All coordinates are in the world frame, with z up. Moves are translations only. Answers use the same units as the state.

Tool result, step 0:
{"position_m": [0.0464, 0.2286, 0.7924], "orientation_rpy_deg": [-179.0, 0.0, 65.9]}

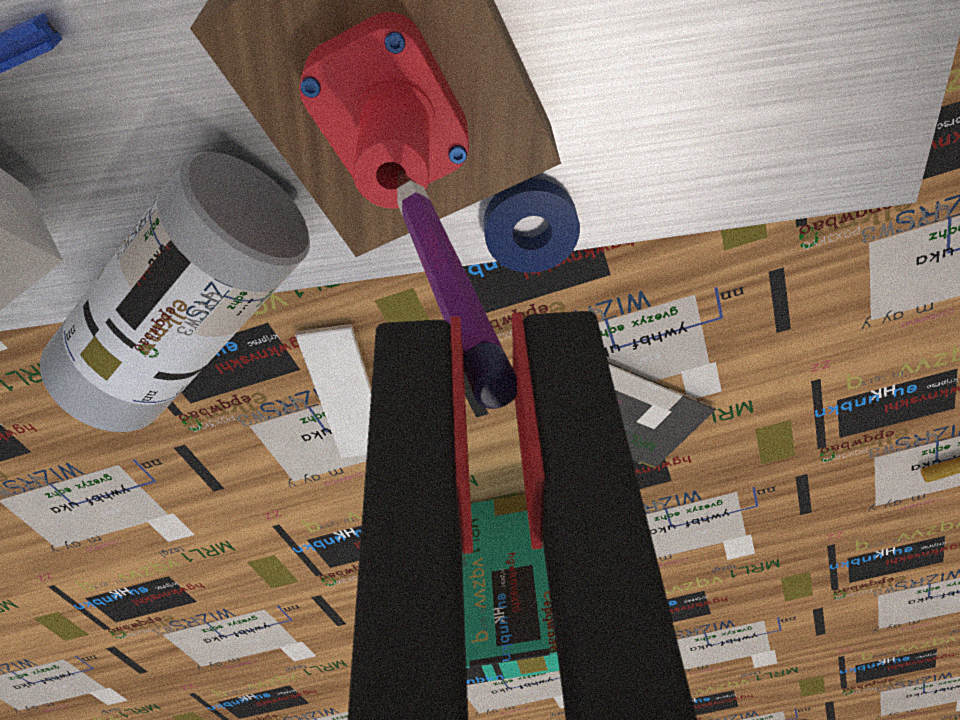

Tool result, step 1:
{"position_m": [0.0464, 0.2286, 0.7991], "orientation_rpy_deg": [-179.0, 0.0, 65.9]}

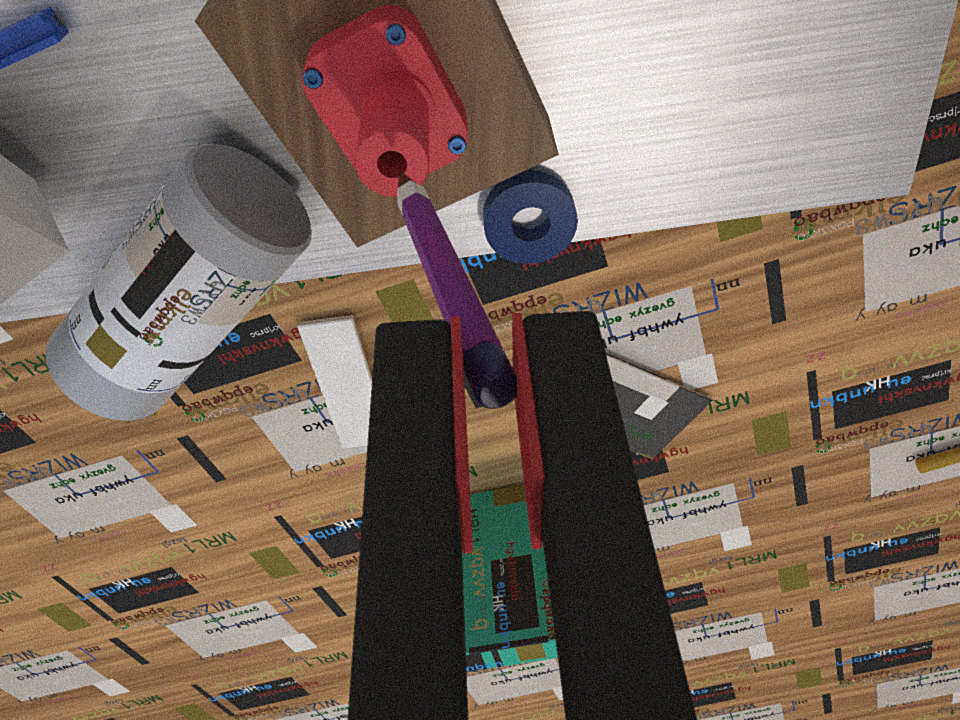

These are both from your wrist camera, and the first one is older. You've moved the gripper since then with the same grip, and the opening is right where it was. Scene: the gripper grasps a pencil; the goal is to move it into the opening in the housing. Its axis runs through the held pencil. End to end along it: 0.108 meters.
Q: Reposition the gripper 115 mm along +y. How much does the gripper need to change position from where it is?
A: [0.0000, 0.1150, 0.0000]
